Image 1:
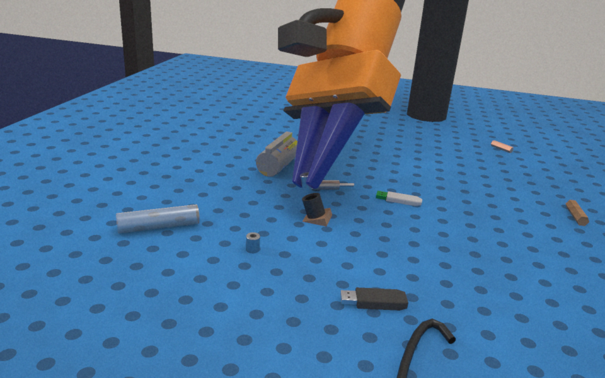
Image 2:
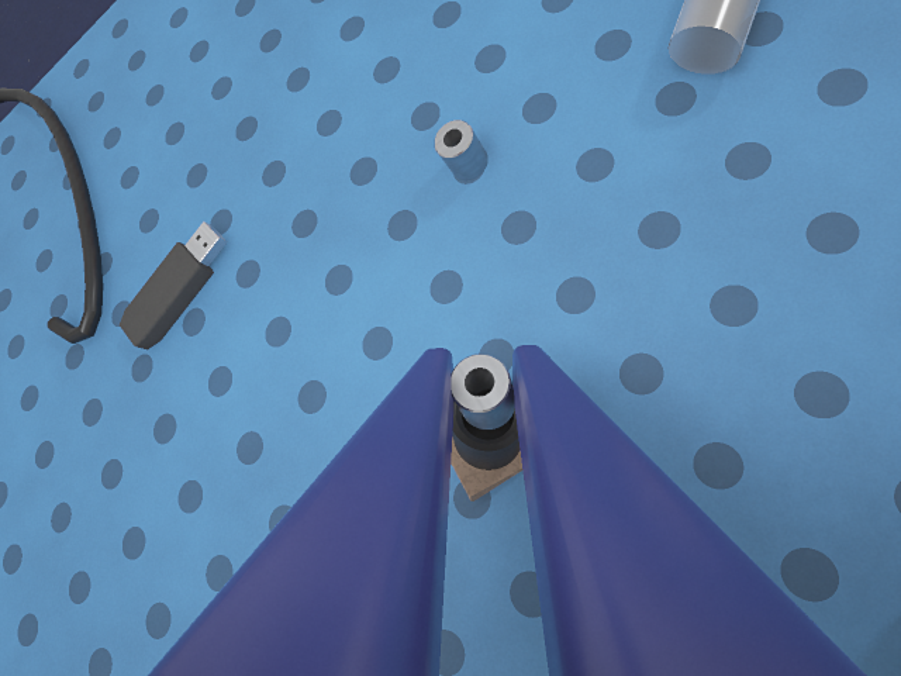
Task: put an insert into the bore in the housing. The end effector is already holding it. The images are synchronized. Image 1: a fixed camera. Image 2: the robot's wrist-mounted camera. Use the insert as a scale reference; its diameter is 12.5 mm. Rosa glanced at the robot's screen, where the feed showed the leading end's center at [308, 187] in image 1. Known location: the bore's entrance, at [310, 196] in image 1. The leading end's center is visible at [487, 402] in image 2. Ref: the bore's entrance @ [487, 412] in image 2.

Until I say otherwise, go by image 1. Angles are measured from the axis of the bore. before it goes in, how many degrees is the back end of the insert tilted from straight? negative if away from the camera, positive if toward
+3°

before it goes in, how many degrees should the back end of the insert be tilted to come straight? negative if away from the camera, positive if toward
-3°
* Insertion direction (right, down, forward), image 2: [0.06, 0.42, 0.90]
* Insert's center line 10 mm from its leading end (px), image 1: [306, 178]
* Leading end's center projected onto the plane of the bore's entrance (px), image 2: [487, 415]
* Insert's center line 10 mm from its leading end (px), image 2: [482, 388]
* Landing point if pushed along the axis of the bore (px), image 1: [311, 196]

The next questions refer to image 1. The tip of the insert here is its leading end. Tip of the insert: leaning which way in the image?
Left
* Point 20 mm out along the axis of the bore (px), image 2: [487, 382]
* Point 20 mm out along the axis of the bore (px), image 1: [305, 178]
